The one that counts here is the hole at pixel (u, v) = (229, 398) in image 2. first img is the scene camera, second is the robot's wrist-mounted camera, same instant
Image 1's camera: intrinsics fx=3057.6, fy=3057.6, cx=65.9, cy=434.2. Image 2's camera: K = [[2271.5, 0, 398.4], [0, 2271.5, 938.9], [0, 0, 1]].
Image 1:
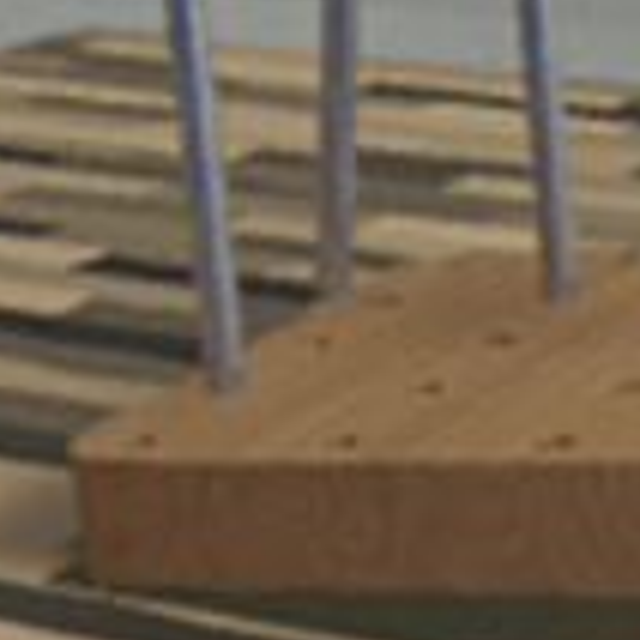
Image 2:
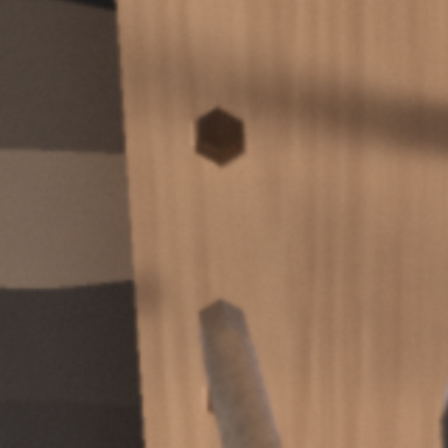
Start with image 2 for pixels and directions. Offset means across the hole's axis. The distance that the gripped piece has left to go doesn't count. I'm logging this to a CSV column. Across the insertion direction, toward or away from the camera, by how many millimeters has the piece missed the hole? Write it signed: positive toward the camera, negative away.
9.9
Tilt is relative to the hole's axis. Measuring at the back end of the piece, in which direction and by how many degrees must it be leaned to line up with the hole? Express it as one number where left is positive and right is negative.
+7.5°
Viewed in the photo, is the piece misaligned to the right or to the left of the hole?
Left
